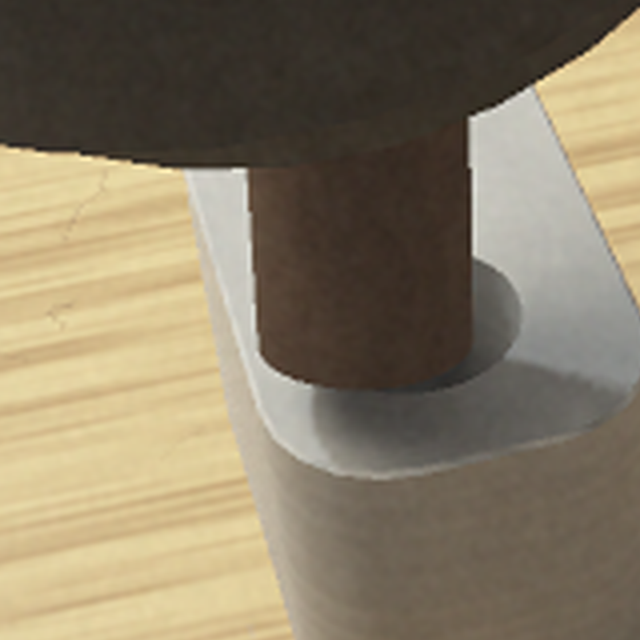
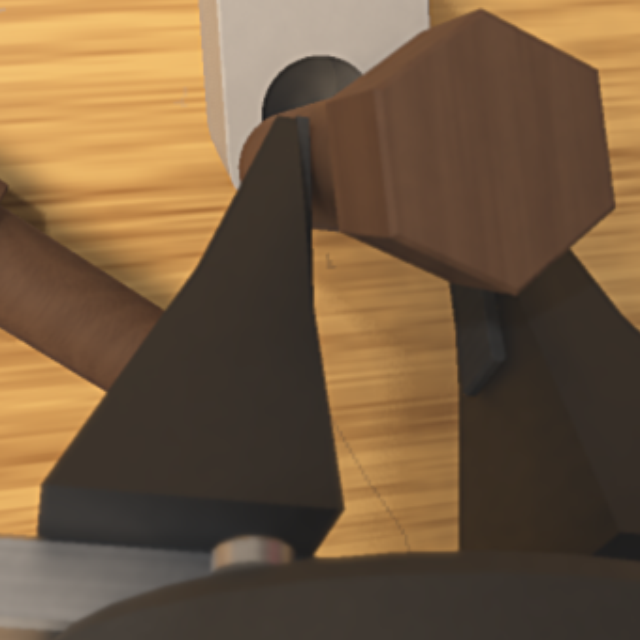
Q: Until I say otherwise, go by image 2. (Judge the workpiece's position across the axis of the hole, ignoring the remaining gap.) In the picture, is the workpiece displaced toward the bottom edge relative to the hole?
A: Yes
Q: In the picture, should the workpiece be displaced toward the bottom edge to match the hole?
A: No
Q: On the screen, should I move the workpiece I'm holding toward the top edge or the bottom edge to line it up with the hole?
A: top
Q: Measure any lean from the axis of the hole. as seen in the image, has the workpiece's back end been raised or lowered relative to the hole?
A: it's been raised.
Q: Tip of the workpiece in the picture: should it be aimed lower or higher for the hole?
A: higher
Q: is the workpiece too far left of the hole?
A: yes
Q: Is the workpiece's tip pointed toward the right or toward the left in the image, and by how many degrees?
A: Toward the left, 5.8°
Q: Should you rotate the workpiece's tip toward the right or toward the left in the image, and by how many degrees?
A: Toward the right, 5.8°
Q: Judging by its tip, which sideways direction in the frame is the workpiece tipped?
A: Left
